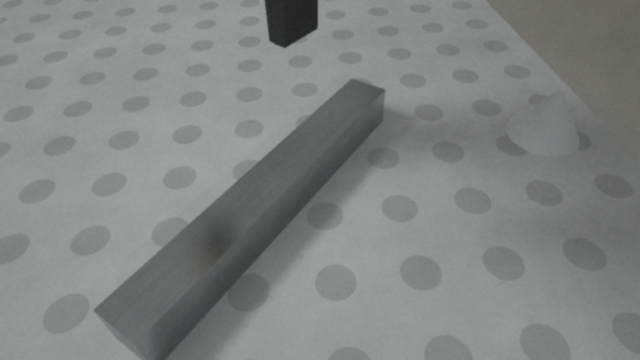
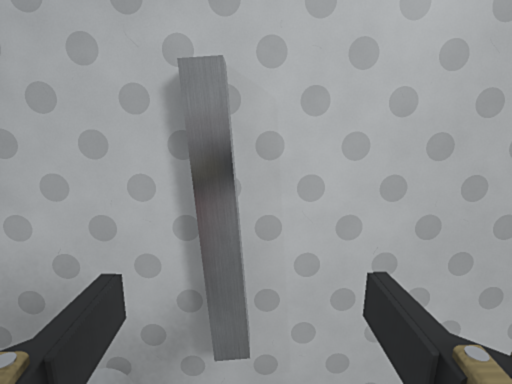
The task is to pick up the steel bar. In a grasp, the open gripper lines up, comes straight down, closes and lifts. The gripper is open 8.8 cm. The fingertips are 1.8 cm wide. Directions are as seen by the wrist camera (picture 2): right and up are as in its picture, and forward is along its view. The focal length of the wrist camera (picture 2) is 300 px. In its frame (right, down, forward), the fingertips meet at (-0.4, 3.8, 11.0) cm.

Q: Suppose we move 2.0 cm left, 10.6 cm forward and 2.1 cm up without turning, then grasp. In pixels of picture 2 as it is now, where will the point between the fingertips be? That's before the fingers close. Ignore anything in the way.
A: (223, 215)

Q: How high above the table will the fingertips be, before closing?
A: 1.0 cm

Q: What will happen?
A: It's held firmly, and lifts cleanly.

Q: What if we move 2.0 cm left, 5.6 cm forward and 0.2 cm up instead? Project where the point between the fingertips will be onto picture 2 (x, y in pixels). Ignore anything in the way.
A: (212, 256)

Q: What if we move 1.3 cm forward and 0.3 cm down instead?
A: (247, 290)

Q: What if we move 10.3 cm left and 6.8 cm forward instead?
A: (76, 255)

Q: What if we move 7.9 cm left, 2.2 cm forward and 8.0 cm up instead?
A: (68, 97)

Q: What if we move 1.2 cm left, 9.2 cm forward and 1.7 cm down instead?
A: (232, 273)

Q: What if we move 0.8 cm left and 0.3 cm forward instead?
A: (226, 292)

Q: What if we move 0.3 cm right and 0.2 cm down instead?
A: (253, 300)

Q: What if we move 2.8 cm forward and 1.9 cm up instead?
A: (248, 233)
